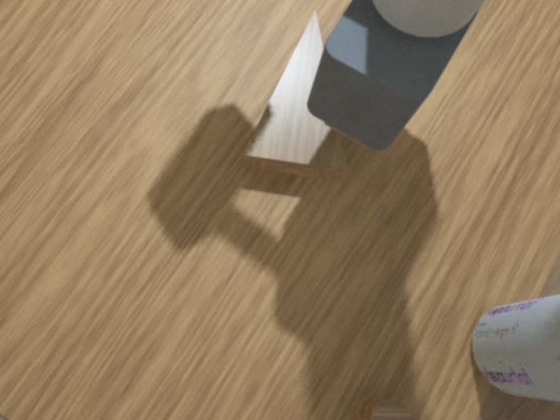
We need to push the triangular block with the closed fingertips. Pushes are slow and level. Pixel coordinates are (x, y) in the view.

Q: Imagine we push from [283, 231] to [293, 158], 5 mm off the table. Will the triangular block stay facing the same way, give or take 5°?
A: Yes
